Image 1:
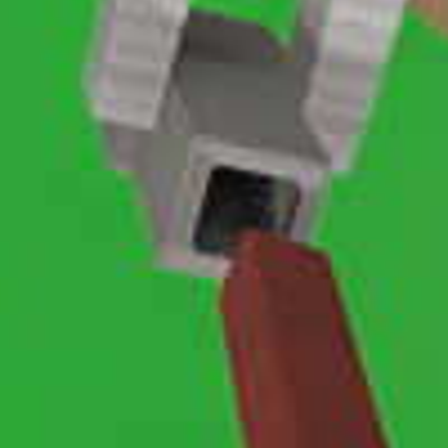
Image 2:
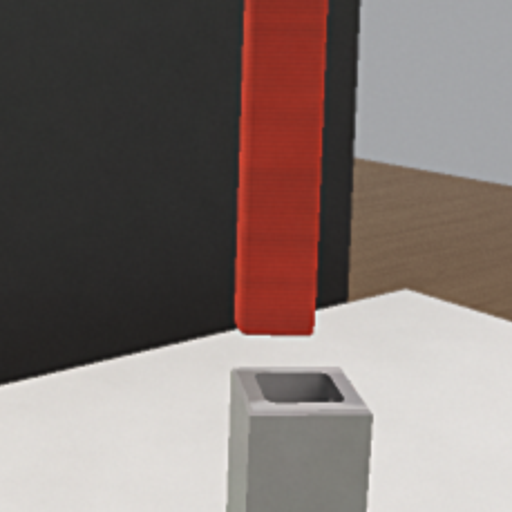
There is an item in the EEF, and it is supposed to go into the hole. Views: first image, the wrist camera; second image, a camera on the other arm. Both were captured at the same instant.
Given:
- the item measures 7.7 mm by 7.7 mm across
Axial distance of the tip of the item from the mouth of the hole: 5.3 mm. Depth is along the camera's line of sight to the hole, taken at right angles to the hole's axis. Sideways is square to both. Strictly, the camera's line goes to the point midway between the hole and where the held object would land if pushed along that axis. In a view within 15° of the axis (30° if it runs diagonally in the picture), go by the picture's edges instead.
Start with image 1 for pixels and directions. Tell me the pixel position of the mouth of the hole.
[246, 217]
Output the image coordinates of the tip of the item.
[272, 277]
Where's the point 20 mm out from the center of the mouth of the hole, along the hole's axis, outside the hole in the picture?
[285, 304]
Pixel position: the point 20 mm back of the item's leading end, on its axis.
[303, 403]
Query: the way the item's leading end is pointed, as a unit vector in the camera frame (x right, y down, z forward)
[0.00, -0.31, 0.95]
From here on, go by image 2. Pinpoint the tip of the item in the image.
[273, 328]
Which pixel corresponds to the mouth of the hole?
[298, 387]
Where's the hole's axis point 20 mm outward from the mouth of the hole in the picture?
[307, 197]
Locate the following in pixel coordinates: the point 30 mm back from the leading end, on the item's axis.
[283, 40]
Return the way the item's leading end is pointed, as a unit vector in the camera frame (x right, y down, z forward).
[-0.02, 1.00, 0.10]
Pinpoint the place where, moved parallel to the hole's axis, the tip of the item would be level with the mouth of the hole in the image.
[271, 376]
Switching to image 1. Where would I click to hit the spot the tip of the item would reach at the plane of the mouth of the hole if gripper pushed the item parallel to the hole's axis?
[262, 255]
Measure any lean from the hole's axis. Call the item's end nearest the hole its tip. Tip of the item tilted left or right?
Right
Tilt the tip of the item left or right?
Left
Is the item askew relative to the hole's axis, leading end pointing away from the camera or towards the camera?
towards
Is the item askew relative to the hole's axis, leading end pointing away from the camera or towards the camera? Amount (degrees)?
towards, 4.7 degrees
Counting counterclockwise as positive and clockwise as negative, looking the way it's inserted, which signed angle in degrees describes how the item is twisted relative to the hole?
-4.8°
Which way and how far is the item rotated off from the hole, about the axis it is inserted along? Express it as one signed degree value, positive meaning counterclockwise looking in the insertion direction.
-4.8°
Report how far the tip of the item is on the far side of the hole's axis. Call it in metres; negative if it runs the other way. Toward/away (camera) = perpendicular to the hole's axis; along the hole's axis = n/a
0.0038
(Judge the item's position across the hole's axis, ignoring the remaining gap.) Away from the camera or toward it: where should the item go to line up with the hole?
Toward it
